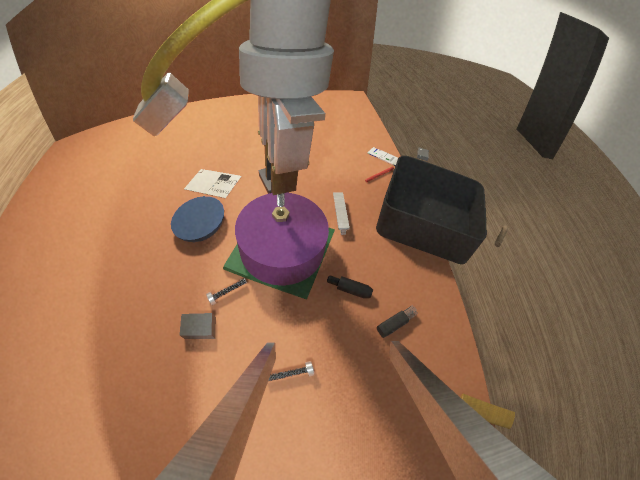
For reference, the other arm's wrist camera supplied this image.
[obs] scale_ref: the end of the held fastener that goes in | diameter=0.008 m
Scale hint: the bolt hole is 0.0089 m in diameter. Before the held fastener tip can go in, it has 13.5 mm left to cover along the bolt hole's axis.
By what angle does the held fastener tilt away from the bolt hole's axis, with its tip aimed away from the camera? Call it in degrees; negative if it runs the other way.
+0.1
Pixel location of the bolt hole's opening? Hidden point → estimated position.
(280,212)
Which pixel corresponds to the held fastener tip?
(280,204)
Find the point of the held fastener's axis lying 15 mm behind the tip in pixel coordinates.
(280,195)
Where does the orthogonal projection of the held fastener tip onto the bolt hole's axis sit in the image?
(280,204)
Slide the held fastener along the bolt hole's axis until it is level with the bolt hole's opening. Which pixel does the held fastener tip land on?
(280,212)
